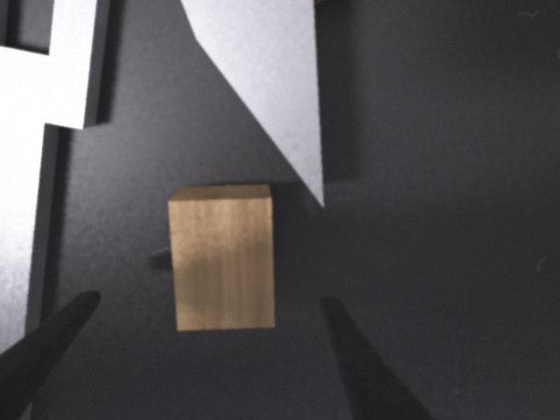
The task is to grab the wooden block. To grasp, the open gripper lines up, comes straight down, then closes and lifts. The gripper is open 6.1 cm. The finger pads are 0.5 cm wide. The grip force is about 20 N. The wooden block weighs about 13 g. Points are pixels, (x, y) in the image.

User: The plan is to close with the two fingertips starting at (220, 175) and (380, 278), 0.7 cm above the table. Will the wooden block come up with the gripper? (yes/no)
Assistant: no
